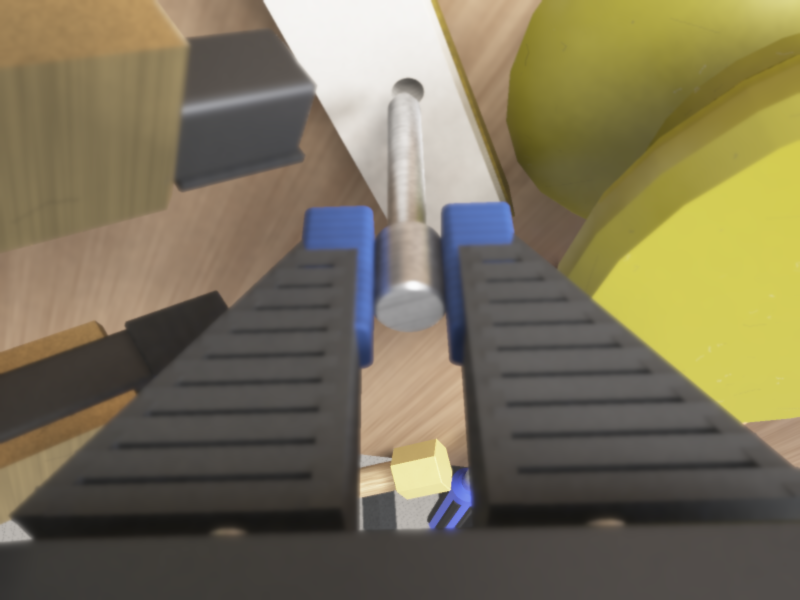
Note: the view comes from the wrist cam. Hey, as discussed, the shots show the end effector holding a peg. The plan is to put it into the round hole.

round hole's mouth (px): [407, 92]
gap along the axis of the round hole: 7.1 mm
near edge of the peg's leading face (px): [403, 92]

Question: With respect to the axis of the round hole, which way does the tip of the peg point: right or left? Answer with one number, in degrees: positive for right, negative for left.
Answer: +1
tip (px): [403, 98]
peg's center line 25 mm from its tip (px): [405, 176]
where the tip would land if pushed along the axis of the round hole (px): [402, 79]

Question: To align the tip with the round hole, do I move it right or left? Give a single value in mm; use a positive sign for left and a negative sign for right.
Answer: -0.9

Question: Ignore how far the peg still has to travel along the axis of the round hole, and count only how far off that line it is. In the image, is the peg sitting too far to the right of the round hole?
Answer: No
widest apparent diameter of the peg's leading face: 15 px
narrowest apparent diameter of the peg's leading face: 13 px

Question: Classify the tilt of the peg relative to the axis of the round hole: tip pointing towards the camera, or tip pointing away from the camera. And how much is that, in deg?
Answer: 1 degree away
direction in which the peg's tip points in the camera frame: [-0.01, -0.75, 0.66]

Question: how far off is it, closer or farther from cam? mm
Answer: closer, 3.2 mm

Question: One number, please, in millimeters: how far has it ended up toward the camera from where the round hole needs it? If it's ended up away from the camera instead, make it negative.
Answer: +3.2 mm
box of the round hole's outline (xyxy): [391, 77, 424, 106]
